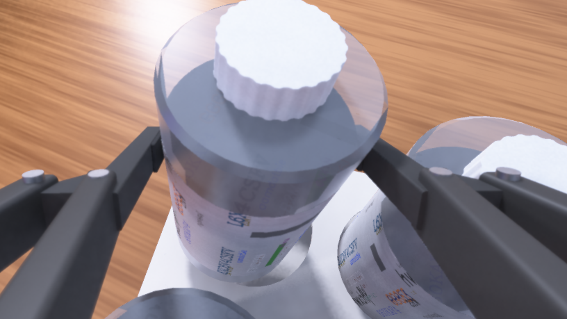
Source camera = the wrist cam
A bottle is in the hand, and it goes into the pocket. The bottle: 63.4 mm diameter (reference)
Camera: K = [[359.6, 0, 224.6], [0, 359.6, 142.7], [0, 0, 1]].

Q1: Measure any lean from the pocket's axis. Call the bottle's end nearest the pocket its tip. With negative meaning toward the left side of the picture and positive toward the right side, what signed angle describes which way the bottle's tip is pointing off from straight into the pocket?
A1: -7°
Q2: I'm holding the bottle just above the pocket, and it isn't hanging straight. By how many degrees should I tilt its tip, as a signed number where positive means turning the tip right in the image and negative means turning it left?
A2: 7°
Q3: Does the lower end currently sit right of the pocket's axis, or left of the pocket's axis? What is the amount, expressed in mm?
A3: left, 10 mm
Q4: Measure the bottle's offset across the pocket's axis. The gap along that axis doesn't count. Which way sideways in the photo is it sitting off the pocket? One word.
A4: left
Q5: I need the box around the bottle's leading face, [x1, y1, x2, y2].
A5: [180, 174, 287, 279]
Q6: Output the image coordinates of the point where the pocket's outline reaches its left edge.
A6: (194, 227)
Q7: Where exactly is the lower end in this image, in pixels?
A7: (234, 222)
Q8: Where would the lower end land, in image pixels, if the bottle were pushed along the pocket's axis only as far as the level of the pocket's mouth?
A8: (235, 226)
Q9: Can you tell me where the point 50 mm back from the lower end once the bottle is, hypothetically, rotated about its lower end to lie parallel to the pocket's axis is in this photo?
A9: (229, 187)
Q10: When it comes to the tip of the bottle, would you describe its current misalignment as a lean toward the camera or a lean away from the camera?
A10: Toward
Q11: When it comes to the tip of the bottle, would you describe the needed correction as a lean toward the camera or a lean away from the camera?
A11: Away
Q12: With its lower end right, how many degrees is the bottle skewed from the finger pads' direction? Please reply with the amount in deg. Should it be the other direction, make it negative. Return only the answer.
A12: -5
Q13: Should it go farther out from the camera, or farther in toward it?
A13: Farther out from the camera, 1 mm.
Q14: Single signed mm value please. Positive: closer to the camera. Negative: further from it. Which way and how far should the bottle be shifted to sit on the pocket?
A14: -1
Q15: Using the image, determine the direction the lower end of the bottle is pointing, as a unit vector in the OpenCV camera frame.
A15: [-0.06, 0.52, 0.85]
